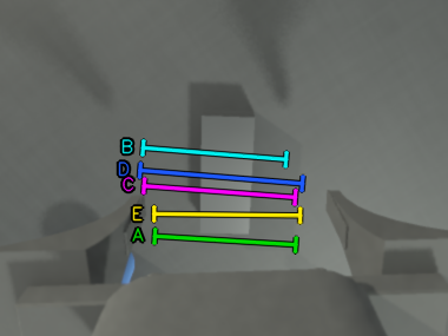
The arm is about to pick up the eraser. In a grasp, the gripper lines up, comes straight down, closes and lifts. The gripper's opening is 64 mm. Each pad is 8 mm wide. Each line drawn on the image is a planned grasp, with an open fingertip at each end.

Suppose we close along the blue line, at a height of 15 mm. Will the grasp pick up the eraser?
No
